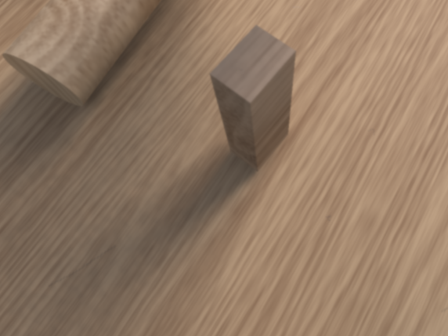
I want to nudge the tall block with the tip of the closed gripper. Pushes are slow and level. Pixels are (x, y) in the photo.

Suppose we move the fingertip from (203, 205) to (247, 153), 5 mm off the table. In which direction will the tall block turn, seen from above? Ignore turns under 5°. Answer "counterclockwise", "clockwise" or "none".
none
